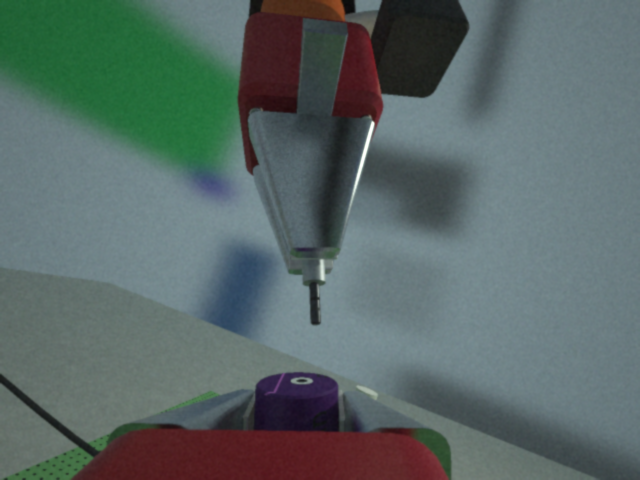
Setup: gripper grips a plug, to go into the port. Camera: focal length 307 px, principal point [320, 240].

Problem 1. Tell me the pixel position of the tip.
[315, 324]
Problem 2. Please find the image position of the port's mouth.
[301, 380]
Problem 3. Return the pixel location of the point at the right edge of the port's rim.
[307, 380]
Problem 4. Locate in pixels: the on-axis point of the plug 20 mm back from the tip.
[313, 267]
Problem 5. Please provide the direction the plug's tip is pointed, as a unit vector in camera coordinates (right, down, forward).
[0.05, 0.89, -0.45]
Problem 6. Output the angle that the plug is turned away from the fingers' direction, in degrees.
0 degrees
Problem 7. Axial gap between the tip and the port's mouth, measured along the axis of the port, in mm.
18 mm
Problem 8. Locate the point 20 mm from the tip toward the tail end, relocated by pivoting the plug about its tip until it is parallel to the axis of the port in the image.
[316, 262]
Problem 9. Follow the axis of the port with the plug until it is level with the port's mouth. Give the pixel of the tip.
[315, 383]
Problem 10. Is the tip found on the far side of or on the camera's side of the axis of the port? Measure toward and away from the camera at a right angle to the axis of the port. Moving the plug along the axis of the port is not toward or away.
camera's side
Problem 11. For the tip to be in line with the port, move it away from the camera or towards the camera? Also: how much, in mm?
away, 3 mm
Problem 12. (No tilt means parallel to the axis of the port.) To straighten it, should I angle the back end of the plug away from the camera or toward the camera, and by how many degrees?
Toward the camera, 17 degrees
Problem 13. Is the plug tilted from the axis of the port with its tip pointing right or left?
right
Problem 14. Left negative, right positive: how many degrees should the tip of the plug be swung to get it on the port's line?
-3°
